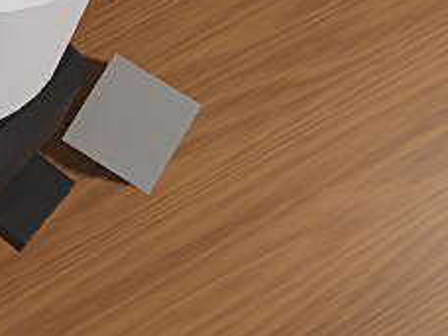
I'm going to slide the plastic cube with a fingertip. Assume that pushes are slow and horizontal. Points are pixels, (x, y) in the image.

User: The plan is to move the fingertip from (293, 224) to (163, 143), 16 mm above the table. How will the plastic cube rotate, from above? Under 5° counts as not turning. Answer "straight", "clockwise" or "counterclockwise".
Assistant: straight

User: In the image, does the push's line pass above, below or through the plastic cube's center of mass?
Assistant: Through it

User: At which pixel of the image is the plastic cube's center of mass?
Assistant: (133, 124)

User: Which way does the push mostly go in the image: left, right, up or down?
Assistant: left
